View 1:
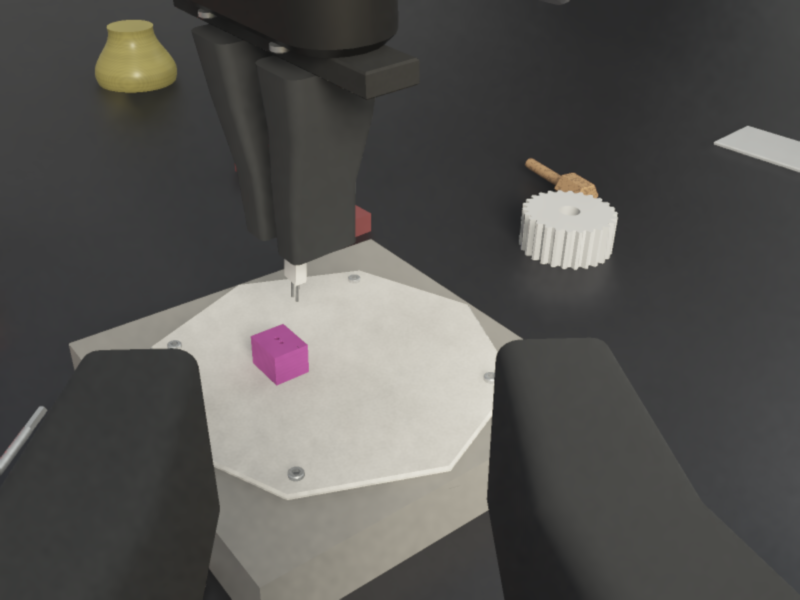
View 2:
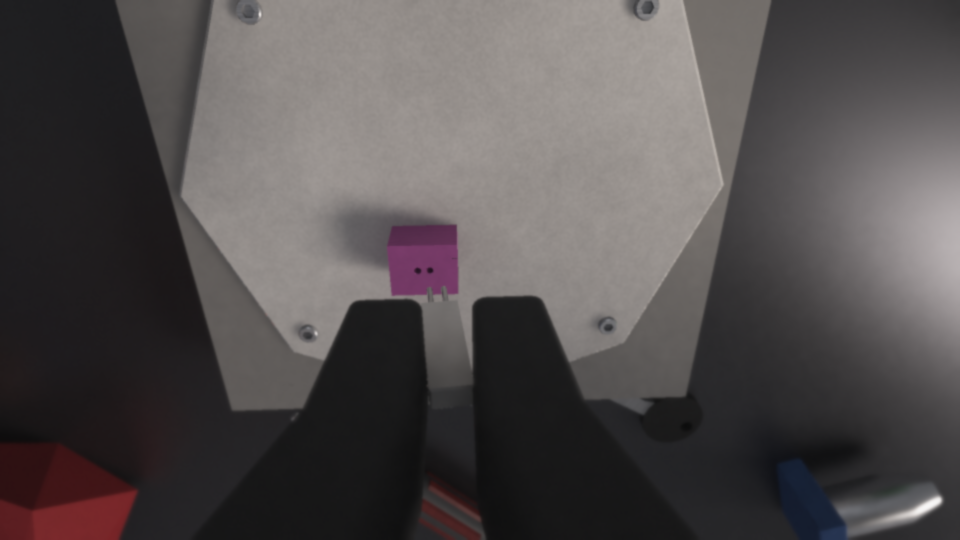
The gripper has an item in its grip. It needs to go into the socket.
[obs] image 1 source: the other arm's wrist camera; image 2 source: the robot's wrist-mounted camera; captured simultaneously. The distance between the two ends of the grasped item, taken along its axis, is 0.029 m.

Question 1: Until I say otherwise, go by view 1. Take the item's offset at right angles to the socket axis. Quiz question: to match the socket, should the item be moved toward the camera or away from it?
Away from it
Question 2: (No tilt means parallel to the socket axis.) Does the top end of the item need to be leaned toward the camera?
No
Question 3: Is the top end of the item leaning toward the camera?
Yes
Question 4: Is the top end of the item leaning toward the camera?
Yes
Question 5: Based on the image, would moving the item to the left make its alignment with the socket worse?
No
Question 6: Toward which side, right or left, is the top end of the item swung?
right
